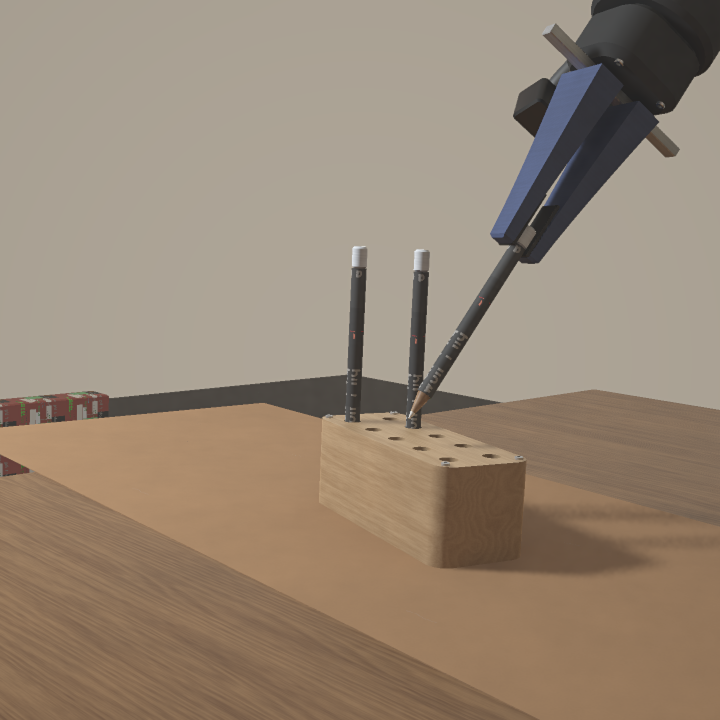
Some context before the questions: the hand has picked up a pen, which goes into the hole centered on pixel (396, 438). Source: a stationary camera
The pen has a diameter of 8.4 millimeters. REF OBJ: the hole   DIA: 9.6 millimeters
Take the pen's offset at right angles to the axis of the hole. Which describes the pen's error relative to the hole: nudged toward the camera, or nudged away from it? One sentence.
It's nudged toward the camera.
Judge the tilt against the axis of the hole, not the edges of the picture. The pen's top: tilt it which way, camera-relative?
Toward the camera.
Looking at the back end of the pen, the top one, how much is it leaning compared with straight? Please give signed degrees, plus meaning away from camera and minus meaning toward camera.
+19°
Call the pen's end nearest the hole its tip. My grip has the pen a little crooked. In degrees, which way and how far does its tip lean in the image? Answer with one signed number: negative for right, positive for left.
29°
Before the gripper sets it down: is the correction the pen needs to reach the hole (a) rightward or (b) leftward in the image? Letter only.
b
